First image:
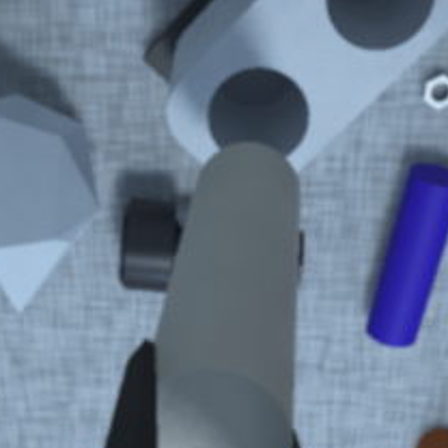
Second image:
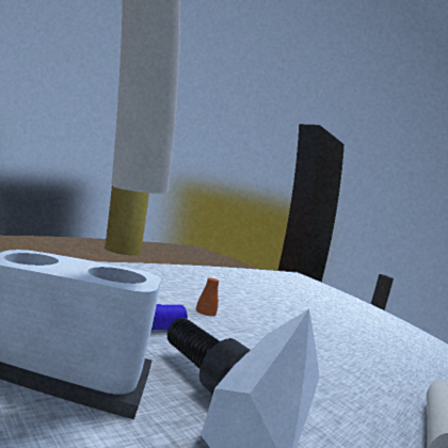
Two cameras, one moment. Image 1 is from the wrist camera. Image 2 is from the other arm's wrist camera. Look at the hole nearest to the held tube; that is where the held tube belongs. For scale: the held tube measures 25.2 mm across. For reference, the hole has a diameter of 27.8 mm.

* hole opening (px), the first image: (258, 118)
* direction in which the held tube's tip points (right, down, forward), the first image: [0.08, -0.51, 0.86]
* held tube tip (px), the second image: (139, 189)
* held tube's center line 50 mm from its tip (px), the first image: (234, 281)
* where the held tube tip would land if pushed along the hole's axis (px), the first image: (246, 131)
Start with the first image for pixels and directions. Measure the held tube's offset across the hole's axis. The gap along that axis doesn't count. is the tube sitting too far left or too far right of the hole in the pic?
too far left
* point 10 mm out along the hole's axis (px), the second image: (120, 253)
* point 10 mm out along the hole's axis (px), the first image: (259, 131)
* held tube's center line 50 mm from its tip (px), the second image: (148, 80)
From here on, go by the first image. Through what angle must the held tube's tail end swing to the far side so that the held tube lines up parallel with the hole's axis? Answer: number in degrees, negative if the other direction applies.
3
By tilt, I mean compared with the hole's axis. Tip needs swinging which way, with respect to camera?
Toward the camera.
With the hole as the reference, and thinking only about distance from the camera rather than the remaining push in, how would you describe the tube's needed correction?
Closer to the camera
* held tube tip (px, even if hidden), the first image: (248, 191)
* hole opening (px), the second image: (117, 274)
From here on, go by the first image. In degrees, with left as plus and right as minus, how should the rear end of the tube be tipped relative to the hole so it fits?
-4°
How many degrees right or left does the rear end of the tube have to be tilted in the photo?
4° right.
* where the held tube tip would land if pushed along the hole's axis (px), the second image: (127, 276)
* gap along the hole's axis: 40 mm
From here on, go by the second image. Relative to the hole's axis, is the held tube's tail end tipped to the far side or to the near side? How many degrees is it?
near side, 5°
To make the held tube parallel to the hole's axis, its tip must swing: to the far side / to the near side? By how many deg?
near side, 5°
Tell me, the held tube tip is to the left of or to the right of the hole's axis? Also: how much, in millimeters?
right, 5 mm
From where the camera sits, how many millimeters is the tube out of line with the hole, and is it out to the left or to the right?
5 mm, to the right
